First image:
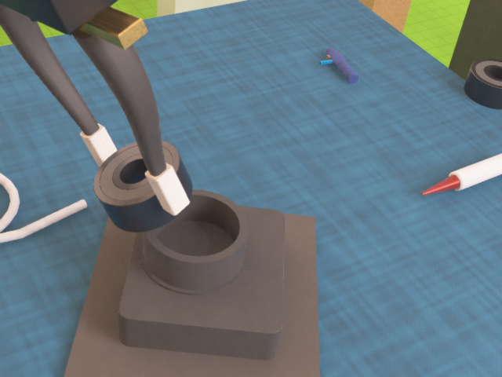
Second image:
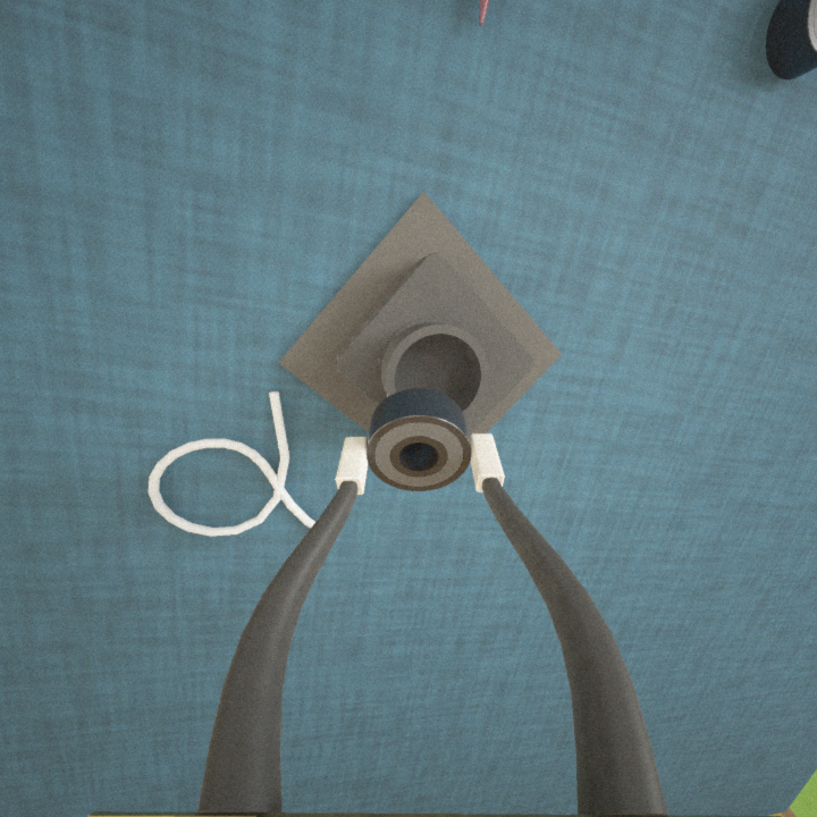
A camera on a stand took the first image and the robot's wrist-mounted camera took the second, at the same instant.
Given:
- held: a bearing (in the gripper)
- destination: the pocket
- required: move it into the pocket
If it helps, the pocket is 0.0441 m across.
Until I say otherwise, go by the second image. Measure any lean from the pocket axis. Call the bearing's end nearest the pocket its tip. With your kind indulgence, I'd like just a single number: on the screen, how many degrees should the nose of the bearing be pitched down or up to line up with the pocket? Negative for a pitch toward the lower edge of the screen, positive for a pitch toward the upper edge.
-19°

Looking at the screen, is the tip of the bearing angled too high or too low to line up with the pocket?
Too high

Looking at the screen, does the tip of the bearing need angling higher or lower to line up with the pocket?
Lower

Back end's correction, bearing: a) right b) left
a

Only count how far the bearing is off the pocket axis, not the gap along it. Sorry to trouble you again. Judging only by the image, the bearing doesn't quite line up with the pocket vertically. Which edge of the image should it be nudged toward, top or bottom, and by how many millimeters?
Top, 18.4 mm

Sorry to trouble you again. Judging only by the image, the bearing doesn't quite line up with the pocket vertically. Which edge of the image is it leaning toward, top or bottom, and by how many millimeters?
Bottom, 18.4 mm

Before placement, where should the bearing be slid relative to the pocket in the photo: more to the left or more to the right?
It should be slid more to the right.
